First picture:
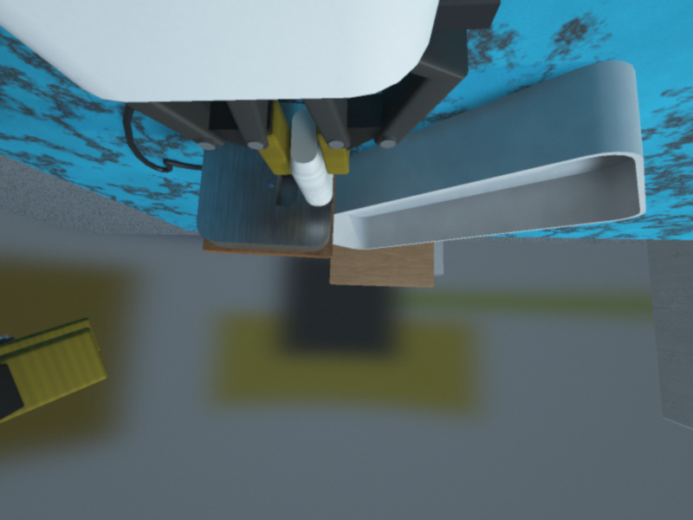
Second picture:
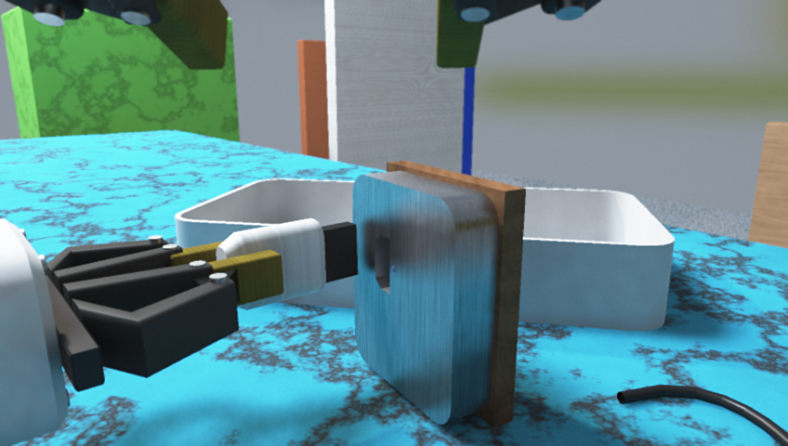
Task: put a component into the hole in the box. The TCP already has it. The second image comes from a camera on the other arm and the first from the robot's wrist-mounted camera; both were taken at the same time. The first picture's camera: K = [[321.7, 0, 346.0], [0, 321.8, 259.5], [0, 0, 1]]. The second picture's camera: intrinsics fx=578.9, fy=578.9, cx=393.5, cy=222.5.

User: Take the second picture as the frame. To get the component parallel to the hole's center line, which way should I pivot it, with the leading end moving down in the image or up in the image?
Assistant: Down
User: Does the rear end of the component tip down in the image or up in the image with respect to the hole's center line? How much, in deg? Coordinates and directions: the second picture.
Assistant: Down, 3 deg
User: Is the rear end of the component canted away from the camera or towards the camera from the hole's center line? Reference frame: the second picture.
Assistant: Towards
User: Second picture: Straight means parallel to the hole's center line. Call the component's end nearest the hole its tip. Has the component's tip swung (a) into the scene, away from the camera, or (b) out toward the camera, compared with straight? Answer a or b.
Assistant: a
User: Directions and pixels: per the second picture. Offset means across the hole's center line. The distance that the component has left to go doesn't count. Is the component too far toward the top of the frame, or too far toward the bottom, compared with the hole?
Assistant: Too far toward the top
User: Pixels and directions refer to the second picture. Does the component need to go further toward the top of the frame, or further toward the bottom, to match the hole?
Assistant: Further toward the bottom
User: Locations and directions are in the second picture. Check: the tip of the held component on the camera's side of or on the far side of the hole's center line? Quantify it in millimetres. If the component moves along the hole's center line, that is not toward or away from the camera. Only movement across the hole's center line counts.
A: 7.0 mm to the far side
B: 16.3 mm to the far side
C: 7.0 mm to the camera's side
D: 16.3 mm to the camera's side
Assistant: B
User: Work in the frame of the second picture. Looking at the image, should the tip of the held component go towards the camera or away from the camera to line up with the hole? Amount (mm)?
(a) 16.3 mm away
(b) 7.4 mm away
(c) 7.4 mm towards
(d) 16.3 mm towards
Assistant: d
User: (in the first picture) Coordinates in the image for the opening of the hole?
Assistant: [287, 186]
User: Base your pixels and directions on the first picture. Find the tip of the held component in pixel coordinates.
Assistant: [323, 189]
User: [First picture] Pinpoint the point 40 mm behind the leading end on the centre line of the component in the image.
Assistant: [309, 150]
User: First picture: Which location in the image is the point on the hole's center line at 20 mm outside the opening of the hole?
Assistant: [282, 169]
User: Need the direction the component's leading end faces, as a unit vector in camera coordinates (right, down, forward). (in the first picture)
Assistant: [0.06, 0.15, 0.99]
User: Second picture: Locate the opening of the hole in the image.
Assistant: [382, 262]
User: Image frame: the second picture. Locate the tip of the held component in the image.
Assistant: [350, 246]
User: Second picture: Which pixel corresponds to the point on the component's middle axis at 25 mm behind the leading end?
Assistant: [291, 260]
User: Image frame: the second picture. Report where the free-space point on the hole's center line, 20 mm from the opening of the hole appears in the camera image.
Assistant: [330, 272]
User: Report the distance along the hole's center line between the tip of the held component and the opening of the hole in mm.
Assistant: 3.4 mm
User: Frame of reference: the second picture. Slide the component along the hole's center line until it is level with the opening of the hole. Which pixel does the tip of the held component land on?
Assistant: [358, 245]
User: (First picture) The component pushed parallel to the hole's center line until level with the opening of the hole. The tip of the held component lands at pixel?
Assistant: [323, 192]
